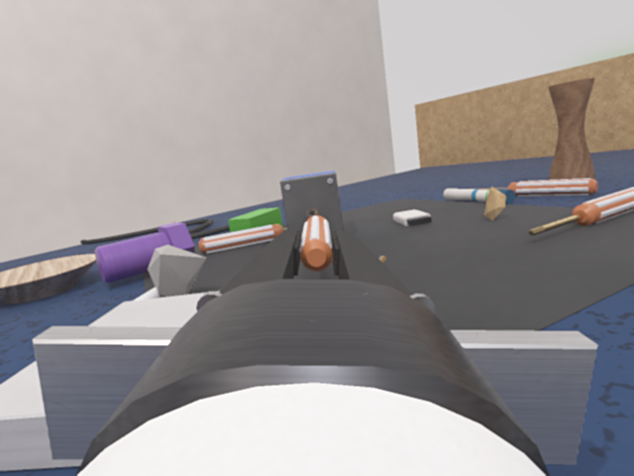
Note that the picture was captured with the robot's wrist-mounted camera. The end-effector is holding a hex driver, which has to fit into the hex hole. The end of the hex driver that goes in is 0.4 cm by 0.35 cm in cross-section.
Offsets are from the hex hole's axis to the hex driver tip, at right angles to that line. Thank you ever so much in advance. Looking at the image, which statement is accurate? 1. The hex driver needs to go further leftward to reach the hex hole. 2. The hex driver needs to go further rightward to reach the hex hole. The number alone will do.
1
